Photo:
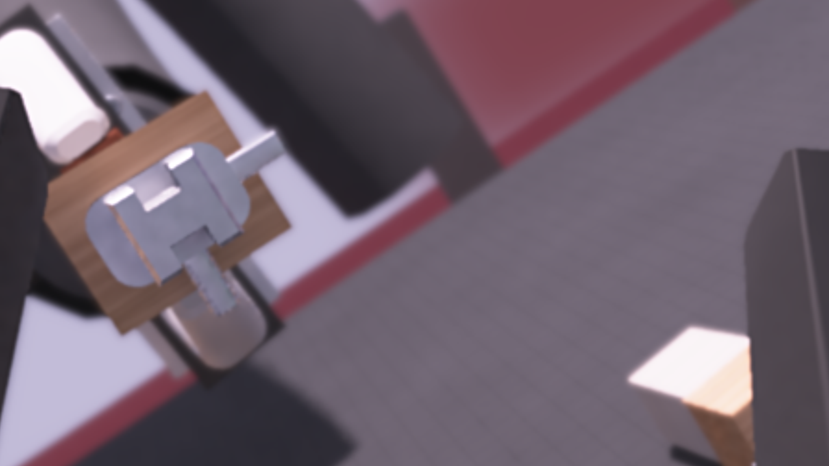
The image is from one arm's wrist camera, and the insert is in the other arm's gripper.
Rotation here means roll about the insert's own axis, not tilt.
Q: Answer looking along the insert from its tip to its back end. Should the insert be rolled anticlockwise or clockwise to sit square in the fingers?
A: Anticlockwise

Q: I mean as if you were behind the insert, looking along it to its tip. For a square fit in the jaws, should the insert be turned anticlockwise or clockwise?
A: Clockwise

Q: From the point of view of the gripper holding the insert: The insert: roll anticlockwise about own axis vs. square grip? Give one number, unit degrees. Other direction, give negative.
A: 6
